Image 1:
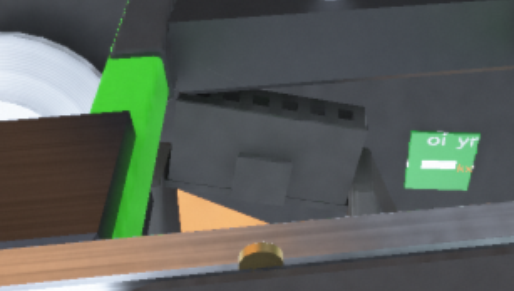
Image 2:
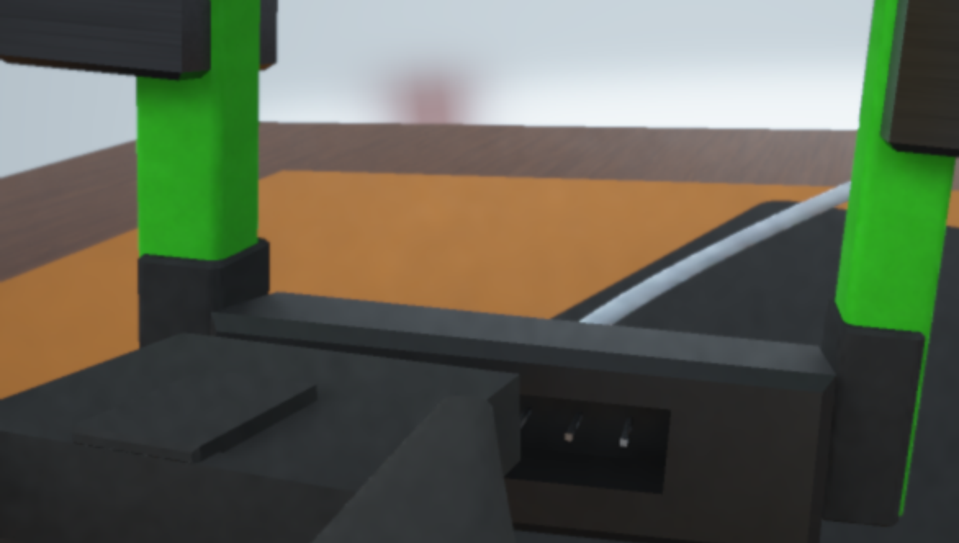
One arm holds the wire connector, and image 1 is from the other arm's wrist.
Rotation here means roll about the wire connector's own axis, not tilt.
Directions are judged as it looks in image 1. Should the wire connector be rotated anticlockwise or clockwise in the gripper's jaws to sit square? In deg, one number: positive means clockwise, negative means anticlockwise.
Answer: 0
